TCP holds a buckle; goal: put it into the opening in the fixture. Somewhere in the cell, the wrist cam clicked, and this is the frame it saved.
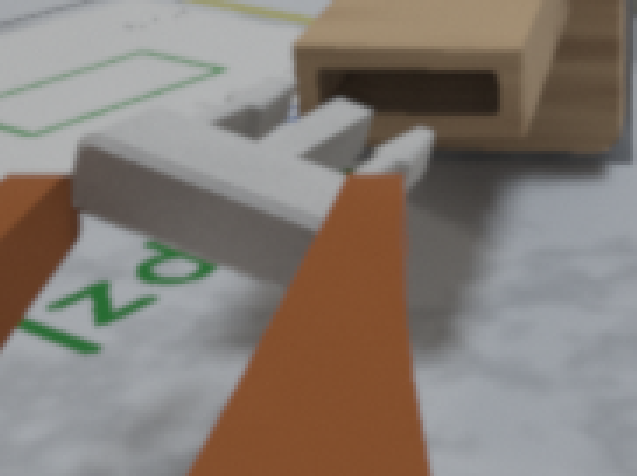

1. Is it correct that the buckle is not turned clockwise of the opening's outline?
No
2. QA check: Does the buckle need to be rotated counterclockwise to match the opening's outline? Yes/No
Yes
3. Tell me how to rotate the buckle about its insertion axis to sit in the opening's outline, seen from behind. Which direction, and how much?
Counterclockwise, 17 degrees
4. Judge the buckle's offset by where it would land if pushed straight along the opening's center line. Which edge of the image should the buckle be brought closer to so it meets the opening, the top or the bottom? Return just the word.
top
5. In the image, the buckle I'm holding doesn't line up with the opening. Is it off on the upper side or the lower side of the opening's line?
lower
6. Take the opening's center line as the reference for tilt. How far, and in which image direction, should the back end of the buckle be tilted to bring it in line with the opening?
8° to the right
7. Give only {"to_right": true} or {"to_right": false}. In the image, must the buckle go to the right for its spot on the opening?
{"to_right": true}
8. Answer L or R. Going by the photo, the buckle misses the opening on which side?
L
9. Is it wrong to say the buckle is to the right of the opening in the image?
Yes
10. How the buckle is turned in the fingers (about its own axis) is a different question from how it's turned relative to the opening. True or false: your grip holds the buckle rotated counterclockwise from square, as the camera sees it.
False
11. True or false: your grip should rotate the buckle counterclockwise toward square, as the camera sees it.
True
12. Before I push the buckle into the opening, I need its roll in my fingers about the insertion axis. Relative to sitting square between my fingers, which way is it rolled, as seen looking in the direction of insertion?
Clockwise
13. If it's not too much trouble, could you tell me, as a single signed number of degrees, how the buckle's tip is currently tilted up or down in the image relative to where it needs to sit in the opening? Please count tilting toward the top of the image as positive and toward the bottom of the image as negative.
-6°
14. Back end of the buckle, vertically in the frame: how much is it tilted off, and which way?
6°, up
